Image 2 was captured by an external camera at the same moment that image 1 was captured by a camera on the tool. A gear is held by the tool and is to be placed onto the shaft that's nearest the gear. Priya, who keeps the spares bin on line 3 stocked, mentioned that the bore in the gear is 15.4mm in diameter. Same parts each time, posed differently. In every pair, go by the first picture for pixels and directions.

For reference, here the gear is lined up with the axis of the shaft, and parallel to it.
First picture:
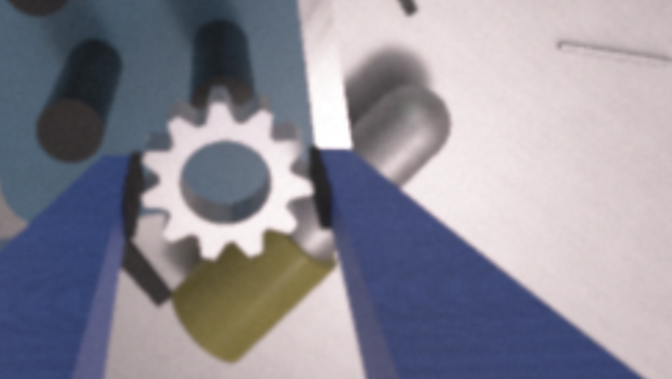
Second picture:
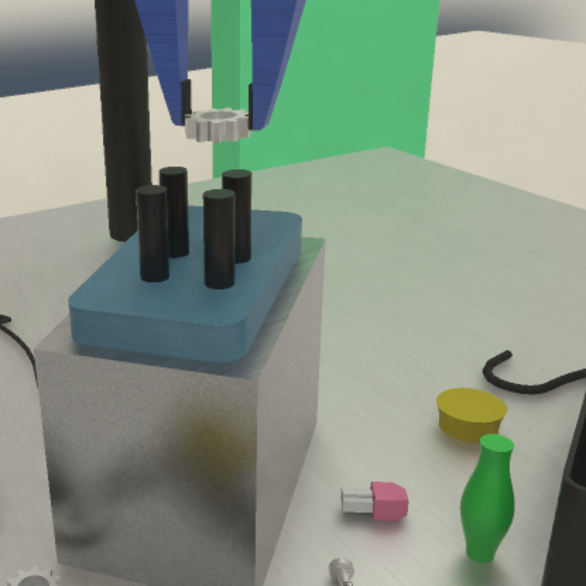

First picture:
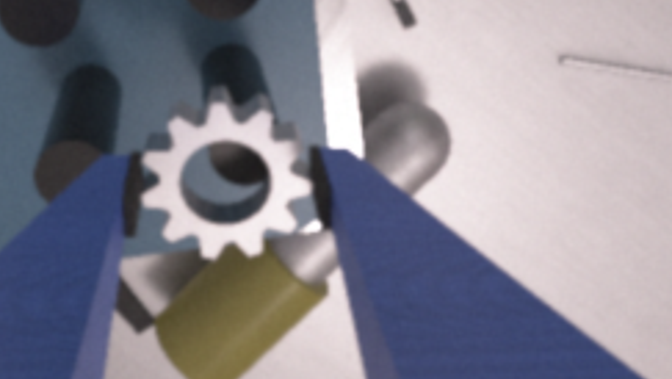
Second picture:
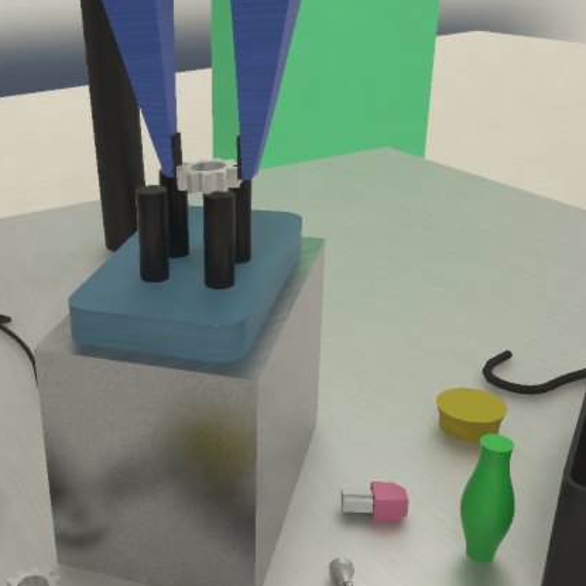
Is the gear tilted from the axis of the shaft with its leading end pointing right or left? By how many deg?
3° right
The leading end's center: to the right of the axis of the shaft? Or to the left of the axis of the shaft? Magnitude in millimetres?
4.2 mm left

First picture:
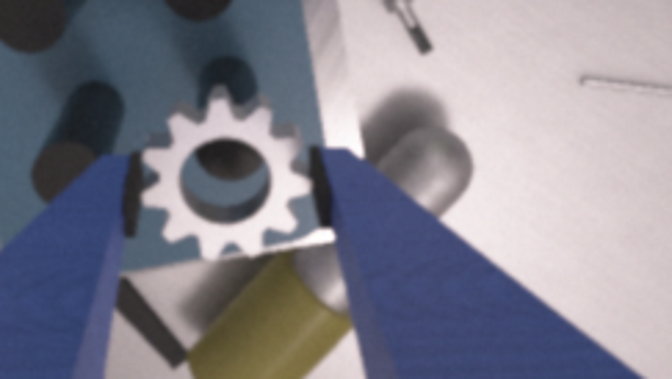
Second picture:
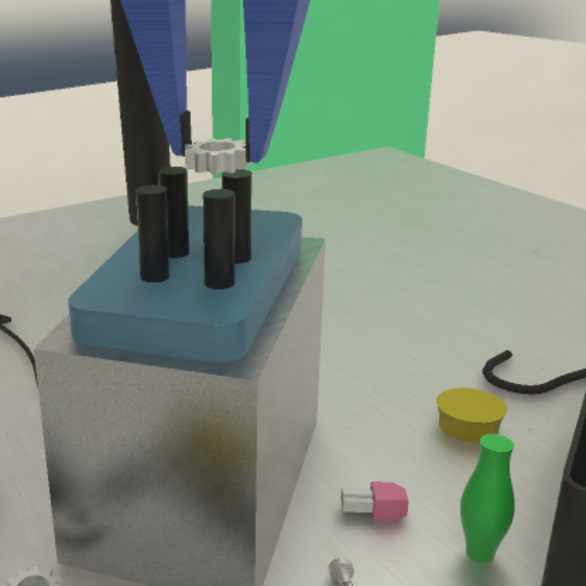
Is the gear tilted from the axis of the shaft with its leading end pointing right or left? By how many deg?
0°
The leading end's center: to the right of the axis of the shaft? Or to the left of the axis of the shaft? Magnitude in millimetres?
1.1 mm left

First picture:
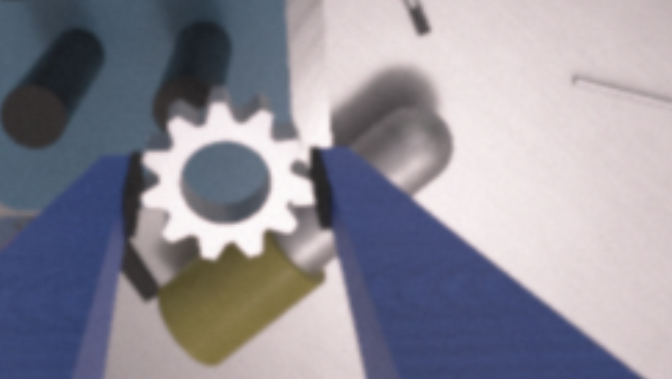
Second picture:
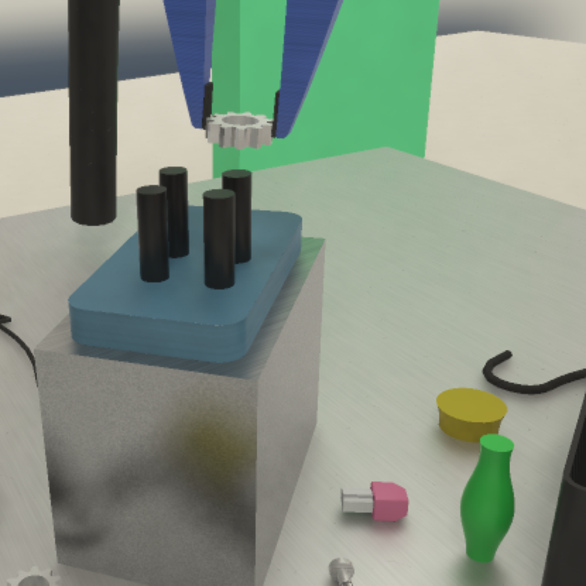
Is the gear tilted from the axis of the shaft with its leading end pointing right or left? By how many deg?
4° left
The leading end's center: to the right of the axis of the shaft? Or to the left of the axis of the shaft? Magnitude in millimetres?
9.0 mm right
